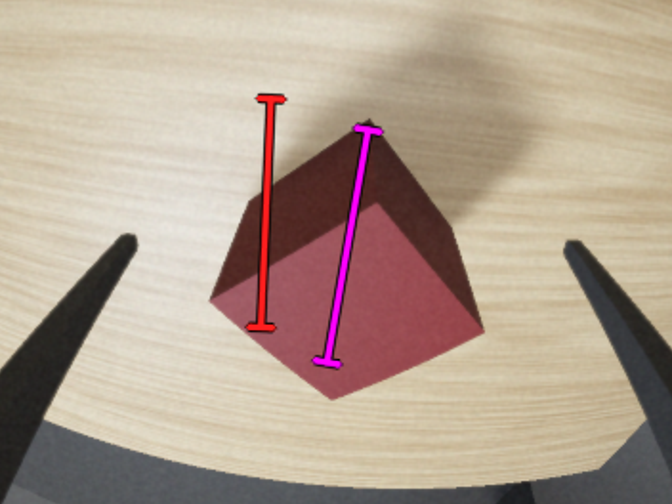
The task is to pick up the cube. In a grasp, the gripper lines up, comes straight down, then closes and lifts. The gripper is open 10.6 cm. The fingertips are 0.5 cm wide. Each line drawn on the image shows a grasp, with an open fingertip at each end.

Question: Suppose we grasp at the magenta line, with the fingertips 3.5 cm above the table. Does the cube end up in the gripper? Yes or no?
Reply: Yes
